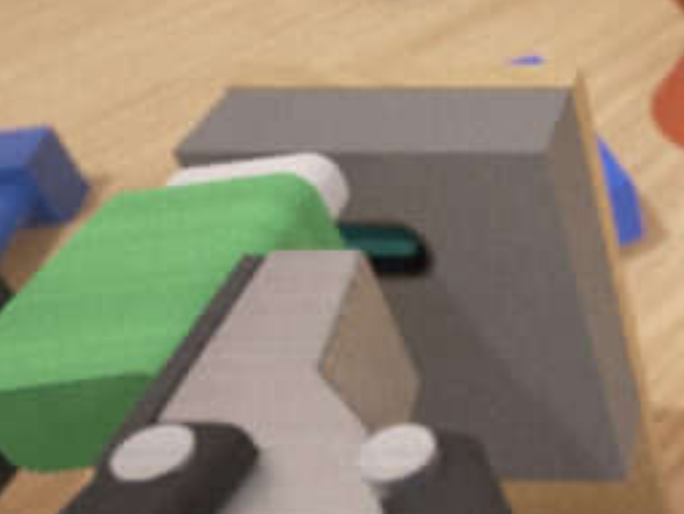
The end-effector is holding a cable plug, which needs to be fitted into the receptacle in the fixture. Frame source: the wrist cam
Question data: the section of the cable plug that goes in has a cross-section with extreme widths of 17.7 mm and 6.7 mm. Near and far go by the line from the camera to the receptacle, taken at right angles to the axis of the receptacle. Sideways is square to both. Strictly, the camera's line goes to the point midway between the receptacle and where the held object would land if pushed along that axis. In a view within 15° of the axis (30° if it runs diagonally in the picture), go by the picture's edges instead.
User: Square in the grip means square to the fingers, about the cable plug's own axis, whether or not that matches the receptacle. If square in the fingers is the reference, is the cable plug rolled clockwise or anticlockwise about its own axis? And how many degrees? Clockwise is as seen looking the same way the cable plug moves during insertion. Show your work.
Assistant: Across its tip, its midline runs from (246, 160) to (276, 216)
Square in the fingers, that would run from (249, 160) to (273, 216)
So it's rolled about 5° anticlockwise
=> anticlockwise, 5°
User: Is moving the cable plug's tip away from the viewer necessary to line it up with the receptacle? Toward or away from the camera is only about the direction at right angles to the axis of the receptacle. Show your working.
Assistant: Tip at (261, 188), receptacle at (348, 251)
Gap along the axis ≈ 3.7 mm
Pushed straight in, it lands at (275, 169)
Its miss has a component of 34.4 px toward the viewer
Scale that way ≈ 6.43 px/mm
Offset = 34.4 / 6.43 = 5.3 mm
=> yes
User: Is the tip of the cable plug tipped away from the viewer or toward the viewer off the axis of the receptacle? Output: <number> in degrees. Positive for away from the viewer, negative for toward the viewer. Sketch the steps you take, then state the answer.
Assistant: If it were straight, the cable plug would be seen about 44° from end-on
It's seen about 36° from end-on
Its rear end leans 44 - 36 = 8° toward the viewer, so its tip points away from the viewer
=> 8
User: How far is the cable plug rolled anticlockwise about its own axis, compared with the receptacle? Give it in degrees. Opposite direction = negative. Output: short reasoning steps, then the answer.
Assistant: Across its tip, its midline runs from (246, 160) to (276, 216)
Matched to the receptacle, that would run from (249, 160) to (273, 216)
So it's rolled about 5° anticlockwise
=> 5
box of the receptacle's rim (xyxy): [266, 225, 428, 275]
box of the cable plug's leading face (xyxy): [161, 149, 357, 226]
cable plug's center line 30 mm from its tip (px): (135, 361)
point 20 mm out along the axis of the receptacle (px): (278, 369)
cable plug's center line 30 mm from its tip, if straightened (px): (112, 386)
